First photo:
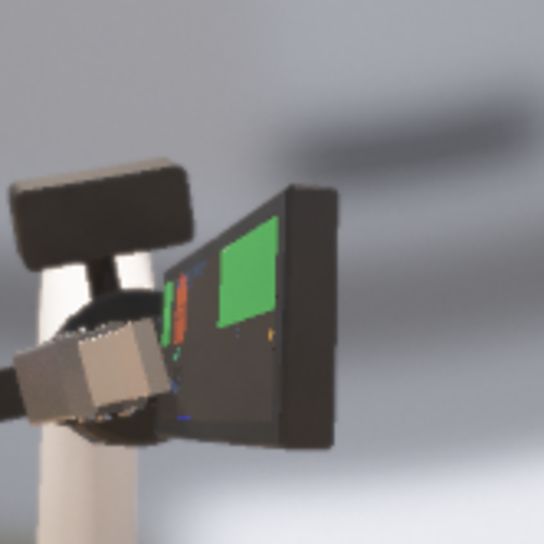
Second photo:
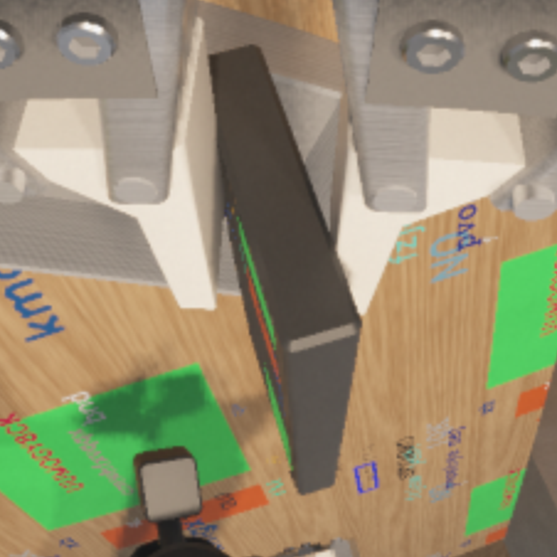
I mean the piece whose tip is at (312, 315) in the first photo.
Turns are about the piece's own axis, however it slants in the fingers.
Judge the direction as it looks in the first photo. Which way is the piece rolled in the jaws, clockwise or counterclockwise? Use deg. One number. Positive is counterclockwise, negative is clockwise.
-19
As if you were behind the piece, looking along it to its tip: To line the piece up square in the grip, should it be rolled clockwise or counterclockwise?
clockwise
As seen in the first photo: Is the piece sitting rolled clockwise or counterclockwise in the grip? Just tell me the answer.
clockwise
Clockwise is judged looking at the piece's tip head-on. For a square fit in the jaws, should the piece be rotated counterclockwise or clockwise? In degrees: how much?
counterclockwise, 19°
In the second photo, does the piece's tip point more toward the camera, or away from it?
away
